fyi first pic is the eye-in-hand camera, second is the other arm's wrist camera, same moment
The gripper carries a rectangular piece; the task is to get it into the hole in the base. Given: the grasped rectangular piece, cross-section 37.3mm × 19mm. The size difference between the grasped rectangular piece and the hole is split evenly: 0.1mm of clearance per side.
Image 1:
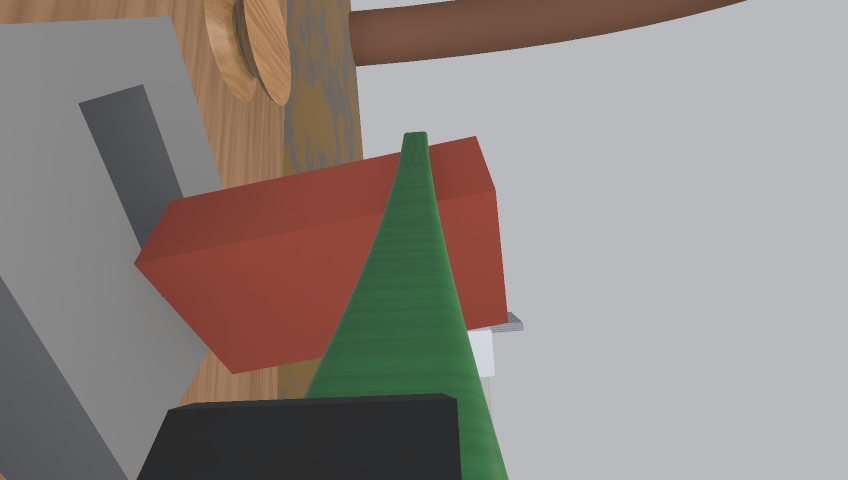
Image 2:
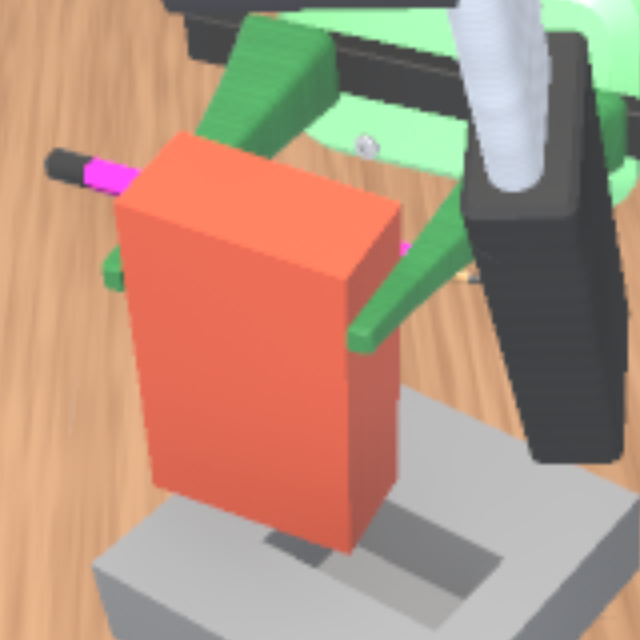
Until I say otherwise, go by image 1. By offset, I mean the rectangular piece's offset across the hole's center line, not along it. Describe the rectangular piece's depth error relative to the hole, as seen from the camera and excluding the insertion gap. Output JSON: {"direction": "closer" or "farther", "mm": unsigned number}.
{"direction": "farther", "mm": 10.0}
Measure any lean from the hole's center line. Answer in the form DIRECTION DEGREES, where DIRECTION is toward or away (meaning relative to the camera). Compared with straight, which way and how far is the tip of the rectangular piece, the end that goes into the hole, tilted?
away 3
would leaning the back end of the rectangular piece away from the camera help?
yes
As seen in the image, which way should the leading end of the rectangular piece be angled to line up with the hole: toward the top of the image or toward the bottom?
top
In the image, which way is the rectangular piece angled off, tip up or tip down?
Tip down
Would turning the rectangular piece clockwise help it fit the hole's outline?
Yes.
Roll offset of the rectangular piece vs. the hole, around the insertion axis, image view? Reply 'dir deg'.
ccw 13
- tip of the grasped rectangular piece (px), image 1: (203,292)
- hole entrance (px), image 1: (152,191)
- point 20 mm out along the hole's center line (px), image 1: (253,183)
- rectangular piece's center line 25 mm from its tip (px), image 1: (311,270)
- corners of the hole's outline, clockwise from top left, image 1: (78,103), (142,84), (202,249), (162,297)
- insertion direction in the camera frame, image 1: [-1.00, 0.08, 0.00]
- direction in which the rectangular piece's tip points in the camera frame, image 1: [-0.98, 0.20, 0.06]
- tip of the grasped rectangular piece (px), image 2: (277,482)
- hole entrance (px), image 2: (383,549)
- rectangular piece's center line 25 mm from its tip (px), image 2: (271,385)
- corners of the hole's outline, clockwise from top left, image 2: (262,540), (335,474), (505,558), (435,631)
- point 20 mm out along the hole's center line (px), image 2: (372,467)
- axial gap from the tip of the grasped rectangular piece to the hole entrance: 2.8 mm
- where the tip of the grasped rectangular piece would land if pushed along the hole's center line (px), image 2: (279,493)
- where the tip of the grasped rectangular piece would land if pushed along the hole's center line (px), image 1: (190,293)
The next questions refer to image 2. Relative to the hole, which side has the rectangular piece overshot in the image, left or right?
Left
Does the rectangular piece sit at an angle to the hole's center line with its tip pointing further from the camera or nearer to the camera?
further
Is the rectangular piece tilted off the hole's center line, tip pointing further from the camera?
yes
